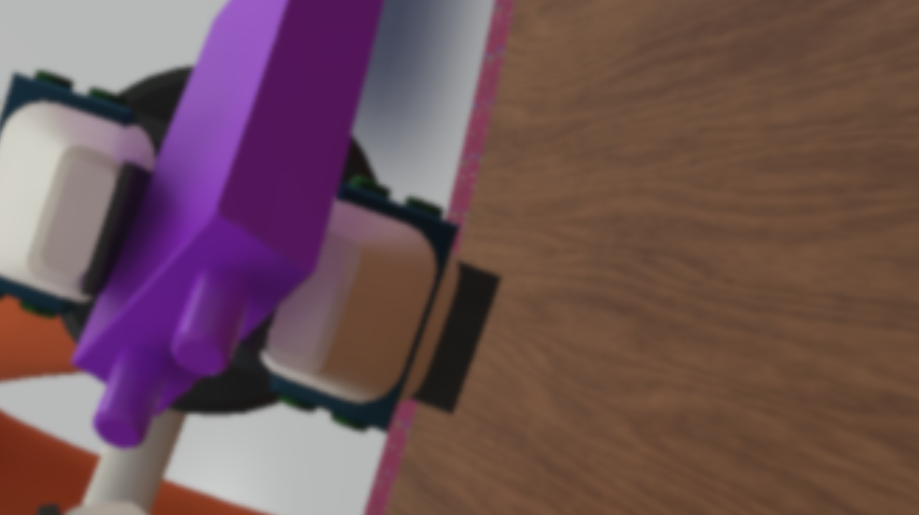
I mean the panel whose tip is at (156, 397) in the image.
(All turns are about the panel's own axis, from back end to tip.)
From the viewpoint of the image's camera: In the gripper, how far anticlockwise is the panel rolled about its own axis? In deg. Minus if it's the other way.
-19

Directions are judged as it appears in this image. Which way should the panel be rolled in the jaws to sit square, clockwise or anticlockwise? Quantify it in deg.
19° anticlockwise

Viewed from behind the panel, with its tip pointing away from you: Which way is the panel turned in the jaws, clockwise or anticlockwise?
Anticlockwise

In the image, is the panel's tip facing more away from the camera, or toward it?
Toward
